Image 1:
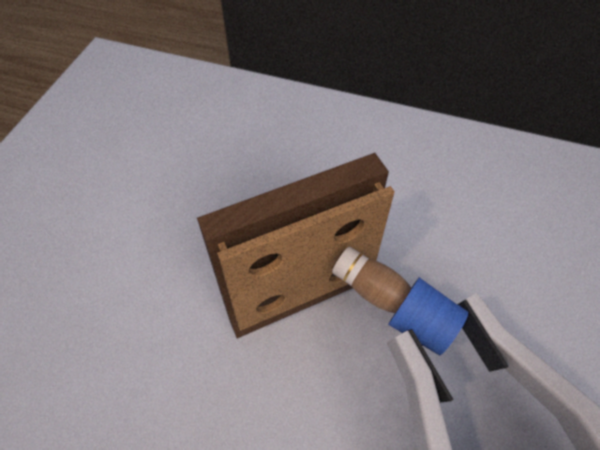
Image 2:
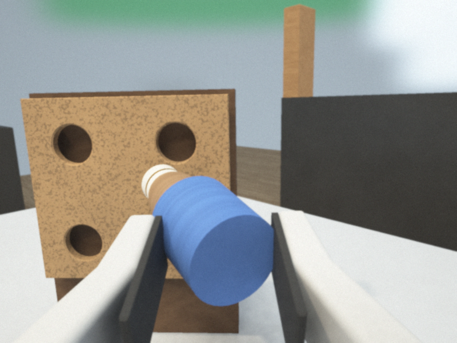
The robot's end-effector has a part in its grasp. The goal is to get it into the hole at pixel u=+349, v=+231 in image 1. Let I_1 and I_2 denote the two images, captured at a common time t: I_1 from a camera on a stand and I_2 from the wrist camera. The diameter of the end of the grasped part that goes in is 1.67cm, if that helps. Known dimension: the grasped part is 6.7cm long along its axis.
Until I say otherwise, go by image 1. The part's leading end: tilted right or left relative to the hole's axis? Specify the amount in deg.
left, 26 degrees
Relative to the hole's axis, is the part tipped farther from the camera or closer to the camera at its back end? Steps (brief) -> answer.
If it were straight, the part would be seen about 66° from end-on
It's seen about 83° from end-on
Its back end leans 83 - 66 = 17° farther from the camera, so its leading end points closer to the camera
=> farther
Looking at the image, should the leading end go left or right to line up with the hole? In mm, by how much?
right, 11.3 mm
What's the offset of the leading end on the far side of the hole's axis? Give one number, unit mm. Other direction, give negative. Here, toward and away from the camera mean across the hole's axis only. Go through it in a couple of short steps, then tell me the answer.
Image 1: leading end at (340, 259), hole at (349, 231)
Image 2: leading end at (160, 182), hole at (175, 143)
Let g be the gap along the axis, d the offset away from image 1's camera, and s the offset to the right in image 1
s ≈ -11.3 mm
In image 1 it looks 9.9 mm out along the axis: 0.9 g + 0.44 d + 0.01 s = 9.9
In image 2 it looks 11.0 mm across the axis (down is positive): 0.98 d + 0.18 s = 11.0
Solving: g = 4.6 mm, d = 13.3 mm
=> +13.3
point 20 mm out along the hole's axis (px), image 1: (369, 263)
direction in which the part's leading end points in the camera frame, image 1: [-0.82, -0.53, 0.22]
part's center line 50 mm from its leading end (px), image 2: (209, 233)
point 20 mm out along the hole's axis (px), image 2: (165, 149)
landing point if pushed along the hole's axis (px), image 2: (163, 180)
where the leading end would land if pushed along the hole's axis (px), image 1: (336, 252)
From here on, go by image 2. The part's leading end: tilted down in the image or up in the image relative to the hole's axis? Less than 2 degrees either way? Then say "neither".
up
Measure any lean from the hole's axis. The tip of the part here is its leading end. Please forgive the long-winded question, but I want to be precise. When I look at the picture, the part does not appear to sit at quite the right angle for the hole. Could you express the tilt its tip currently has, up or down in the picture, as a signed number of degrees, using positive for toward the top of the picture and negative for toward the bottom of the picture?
+6°
